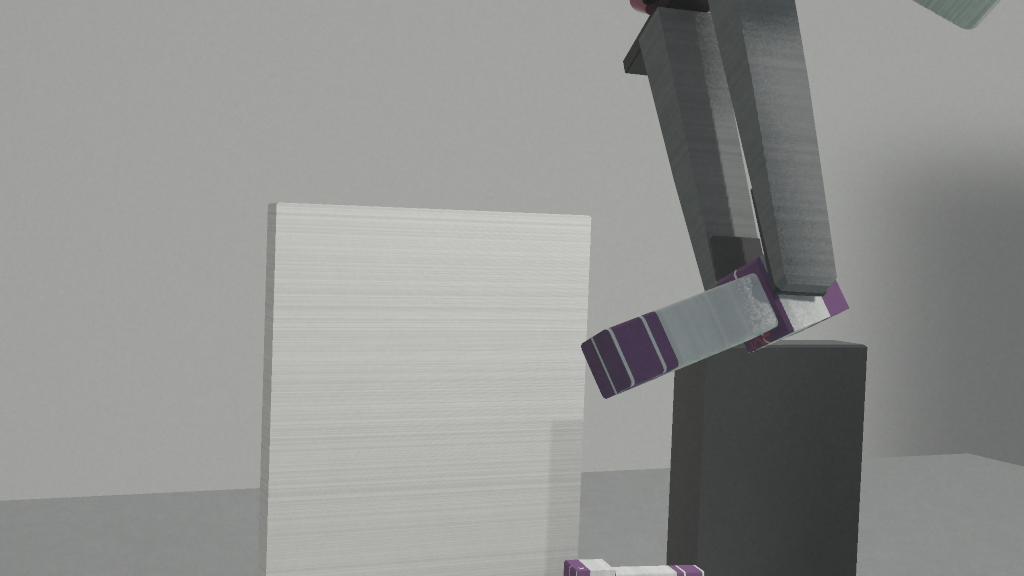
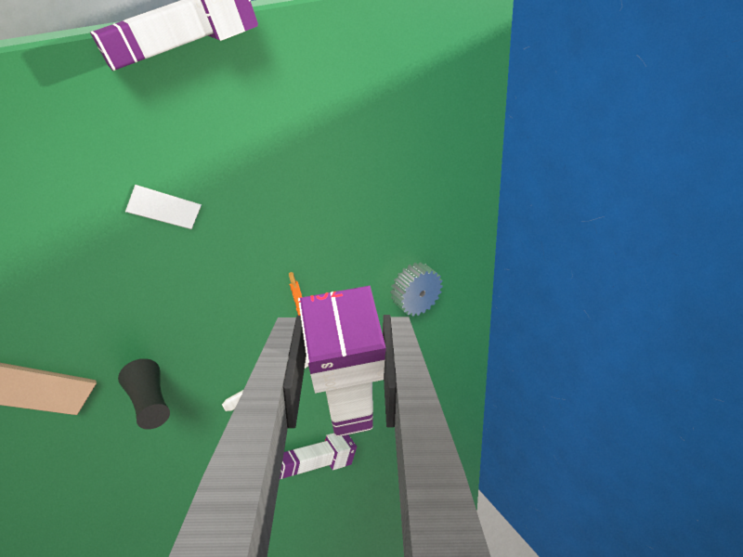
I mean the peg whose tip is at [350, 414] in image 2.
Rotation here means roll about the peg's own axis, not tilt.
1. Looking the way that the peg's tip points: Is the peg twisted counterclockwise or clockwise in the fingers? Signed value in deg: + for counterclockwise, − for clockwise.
11.0
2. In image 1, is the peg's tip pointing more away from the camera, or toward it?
toward
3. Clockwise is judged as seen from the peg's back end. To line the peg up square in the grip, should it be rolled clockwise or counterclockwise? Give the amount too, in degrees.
clockwise, 11.0°
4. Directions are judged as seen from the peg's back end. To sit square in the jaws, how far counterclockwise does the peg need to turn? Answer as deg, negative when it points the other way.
-11.0
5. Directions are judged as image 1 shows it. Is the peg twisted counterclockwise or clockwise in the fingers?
clockwise
